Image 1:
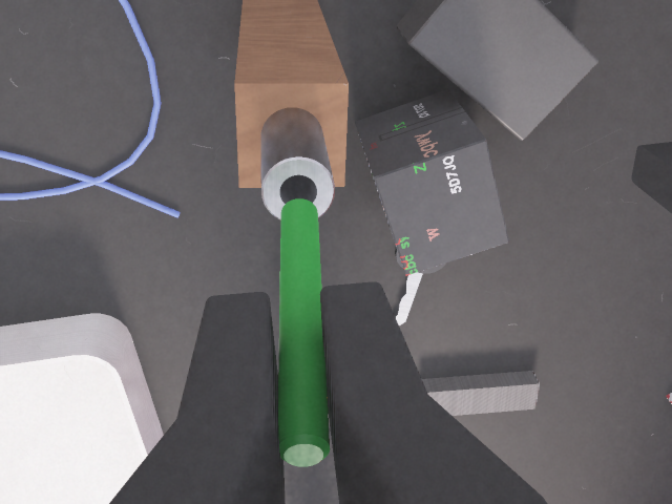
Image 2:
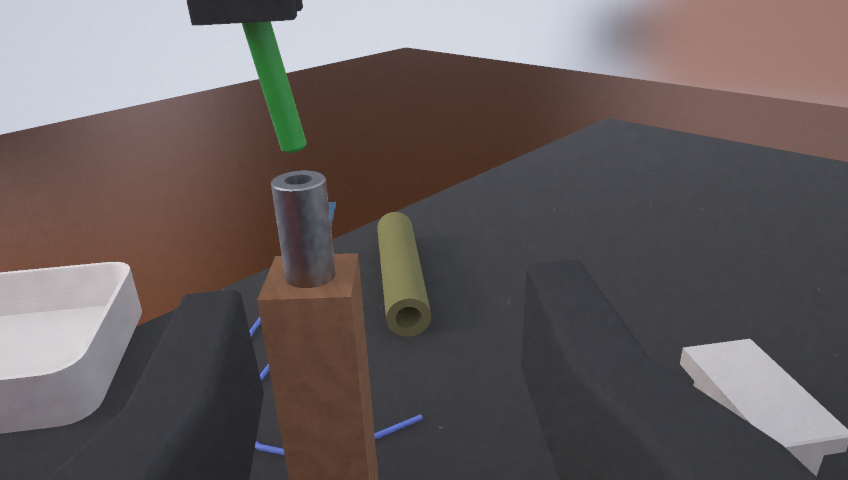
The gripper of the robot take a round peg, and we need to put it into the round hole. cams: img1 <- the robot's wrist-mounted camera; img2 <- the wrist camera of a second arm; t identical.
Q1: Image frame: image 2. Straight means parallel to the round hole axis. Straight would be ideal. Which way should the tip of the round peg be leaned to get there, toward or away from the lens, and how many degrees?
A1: Away from the lens, 4°
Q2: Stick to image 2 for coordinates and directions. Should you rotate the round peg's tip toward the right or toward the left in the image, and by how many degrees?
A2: Toward the left, 9°
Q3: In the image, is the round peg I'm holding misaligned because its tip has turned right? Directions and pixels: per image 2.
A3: Yes
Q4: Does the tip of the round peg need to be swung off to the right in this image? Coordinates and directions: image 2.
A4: No.
